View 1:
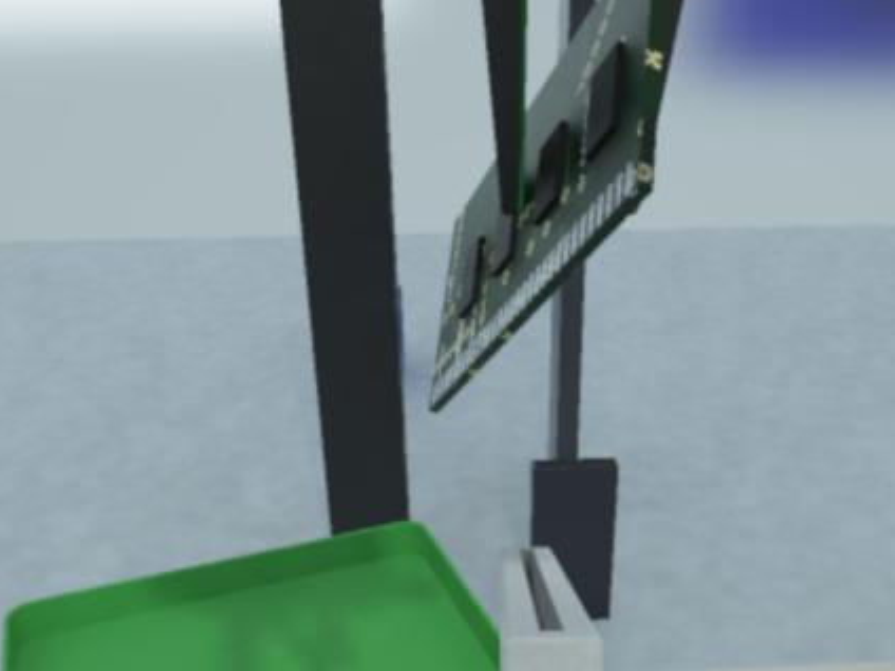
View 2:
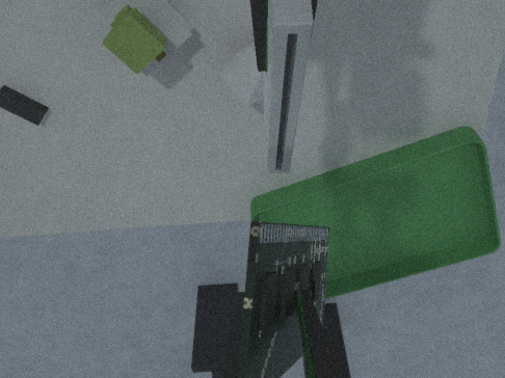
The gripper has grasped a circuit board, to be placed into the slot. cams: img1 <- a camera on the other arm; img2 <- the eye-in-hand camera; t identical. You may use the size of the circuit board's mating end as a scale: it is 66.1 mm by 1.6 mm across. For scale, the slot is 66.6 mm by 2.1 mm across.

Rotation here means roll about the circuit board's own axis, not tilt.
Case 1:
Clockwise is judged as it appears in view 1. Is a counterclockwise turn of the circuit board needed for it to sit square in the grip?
Yes
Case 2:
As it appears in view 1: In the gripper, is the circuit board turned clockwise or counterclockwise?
Clockwise
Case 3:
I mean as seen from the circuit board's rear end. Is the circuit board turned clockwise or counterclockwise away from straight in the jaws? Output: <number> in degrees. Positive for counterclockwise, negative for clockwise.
20.8
